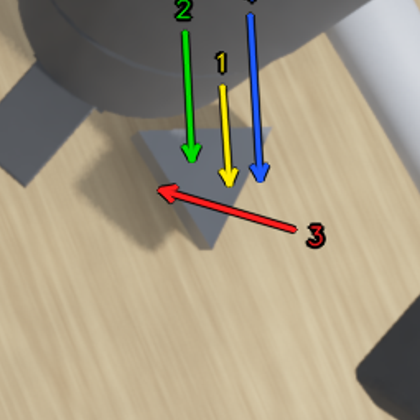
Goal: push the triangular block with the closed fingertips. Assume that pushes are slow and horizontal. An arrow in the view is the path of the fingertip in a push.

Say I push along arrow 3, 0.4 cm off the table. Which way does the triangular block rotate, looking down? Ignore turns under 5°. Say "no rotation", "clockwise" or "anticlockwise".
clockwise
